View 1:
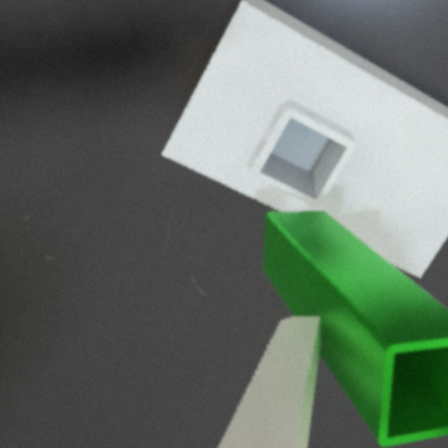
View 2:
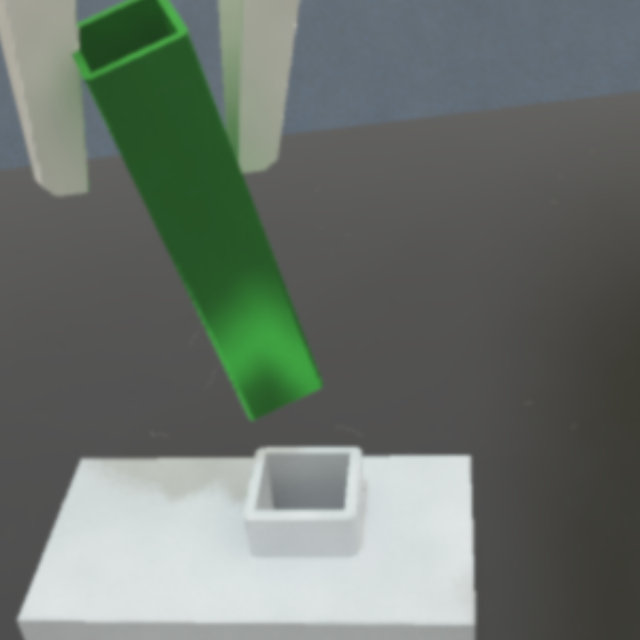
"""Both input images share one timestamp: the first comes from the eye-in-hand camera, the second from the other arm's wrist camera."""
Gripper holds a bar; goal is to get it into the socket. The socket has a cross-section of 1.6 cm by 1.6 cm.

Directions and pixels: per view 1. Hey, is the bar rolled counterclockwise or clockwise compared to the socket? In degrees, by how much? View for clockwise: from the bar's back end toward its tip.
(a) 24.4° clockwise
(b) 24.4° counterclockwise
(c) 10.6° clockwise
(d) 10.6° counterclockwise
b
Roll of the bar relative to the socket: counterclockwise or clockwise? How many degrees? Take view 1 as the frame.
counterclockwise, 24.4°
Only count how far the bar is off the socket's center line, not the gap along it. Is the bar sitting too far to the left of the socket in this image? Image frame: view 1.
Yes
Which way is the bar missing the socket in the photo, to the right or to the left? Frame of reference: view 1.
It's missing it to the left.
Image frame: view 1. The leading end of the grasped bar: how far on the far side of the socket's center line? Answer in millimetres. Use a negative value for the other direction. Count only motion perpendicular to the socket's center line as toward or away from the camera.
16.5
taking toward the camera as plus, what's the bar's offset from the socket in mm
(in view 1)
-16.5 mm
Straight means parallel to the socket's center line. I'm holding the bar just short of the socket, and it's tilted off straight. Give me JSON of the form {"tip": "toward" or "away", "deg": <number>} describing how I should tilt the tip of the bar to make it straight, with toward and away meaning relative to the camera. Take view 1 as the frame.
{"tip": "toward", "deg": 7.0}
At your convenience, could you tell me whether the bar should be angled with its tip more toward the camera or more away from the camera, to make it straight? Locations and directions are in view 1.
Toward
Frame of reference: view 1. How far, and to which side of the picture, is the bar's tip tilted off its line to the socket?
14.7° to the left
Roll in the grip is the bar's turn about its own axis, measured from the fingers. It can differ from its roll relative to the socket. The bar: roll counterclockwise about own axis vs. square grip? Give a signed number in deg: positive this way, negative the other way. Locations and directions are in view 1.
-4.8
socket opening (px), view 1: (303, 159)
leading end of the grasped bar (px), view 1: (295, 241)
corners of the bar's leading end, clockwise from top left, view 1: (265, 211), (327, 210), (323, 269), (262, 273)
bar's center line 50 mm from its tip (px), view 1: (374, 327)
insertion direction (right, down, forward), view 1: [-0.15, -0.34, 0.93]
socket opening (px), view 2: (303, 480)
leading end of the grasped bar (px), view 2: (274, 377)
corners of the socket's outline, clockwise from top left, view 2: (265, 453), (350, 452), (344, 510), (254, 510)
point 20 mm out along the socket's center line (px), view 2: (292, 390)
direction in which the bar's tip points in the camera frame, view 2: [0.25, 0.57, 0.78]
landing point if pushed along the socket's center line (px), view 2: (280, 427)
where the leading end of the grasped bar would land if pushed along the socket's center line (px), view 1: (294, 221)
